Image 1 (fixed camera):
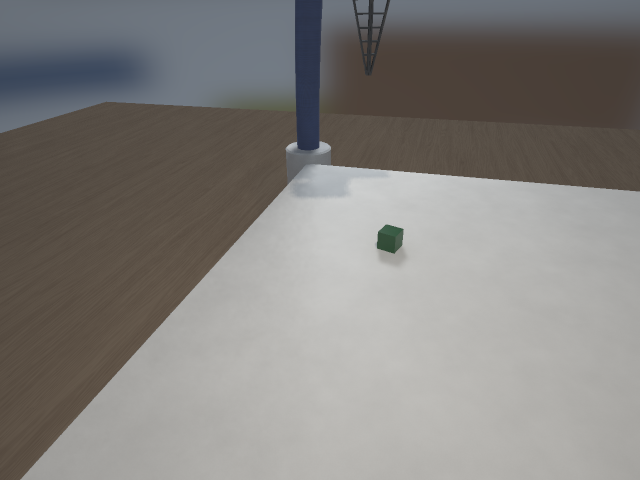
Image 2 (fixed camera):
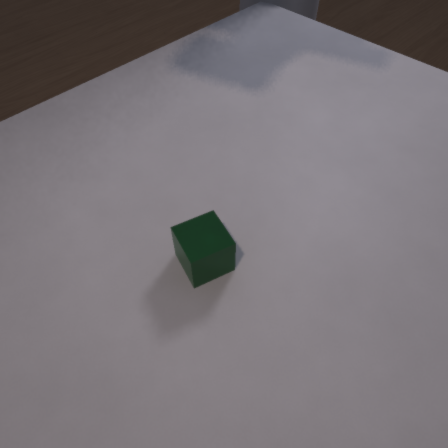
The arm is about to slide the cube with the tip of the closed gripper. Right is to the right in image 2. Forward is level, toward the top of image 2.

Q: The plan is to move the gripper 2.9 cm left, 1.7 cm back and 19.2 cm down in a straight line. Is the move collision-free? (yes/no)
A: yes
